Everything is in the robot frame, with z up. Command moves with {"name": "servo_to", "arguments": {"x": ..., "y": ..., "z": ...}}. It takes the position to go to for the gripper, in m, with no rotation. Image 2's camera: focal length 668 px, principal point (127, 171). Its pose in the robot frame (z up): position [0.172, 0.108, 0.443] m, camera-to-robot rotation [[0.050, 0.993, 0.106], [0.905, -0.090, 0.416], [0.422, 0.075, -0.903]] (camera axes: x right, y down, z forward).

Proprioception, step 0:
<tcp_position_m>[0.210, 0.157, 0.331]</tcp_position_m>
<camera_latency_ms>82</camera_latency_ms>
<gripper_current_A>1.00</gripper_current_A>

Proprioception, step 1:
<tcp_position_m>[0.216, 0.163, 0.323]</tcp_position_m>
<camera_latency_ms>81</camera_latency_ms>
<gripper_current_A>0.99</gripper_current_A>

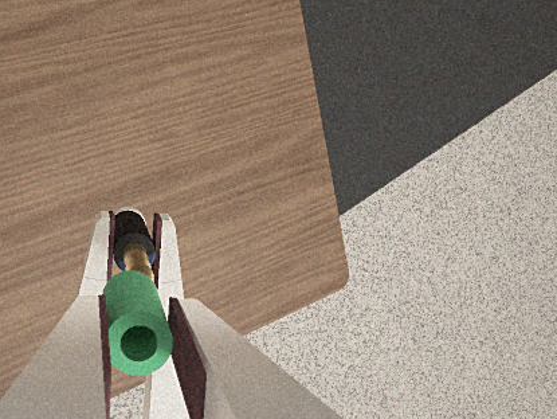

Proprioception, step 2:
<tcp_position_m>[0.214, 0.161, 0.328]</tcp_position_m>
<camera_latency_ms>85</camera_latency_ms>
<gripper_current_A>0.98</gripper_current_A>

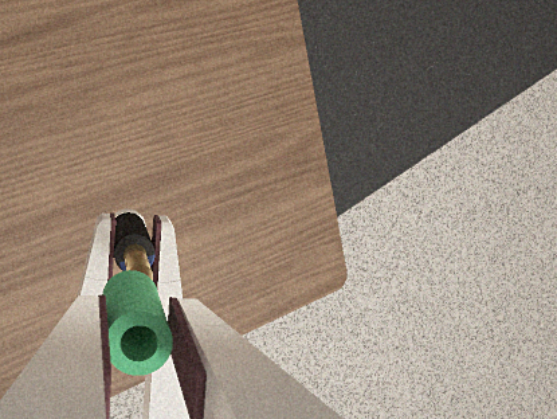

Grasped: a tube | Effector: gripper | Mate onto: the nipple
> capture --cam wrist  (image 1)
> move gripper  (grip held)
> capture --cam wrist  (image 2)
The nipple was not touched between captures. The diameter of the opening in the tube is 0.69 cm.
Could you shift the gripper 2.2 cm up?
{"name": "servo_to", "arguments": {"x": 0.214, "y": 0.161, "z": 0.350}}
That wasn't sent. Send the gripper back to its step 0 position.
{"name": "servo_to", "arguments": {"x": 0.210, "y": 0.157, "z": 0.331}}
